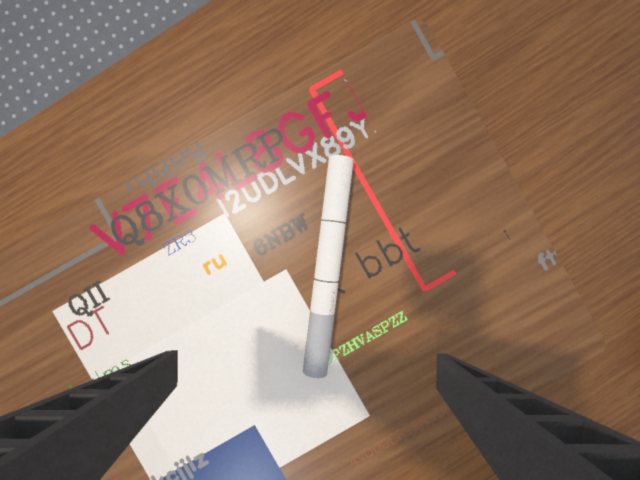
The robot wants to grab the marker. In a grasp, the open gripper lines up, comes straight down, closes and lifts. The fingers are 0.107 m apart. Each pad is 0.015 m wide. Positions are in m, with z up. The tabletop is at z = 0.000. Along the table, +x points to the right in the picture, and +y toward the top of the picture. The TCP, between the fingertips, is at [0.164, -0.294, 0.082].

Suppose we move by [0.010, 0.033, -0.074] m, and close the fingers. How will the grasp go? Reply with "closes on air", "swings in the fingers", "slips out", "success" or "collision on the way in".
success

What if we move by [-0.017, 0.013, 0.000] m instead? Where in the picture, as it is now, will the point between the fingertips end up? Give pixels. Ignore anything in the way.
[265, 338]

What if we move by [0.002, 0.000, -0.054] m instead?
[313, 330]

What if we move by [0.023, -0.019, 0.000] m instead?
[362, 413]
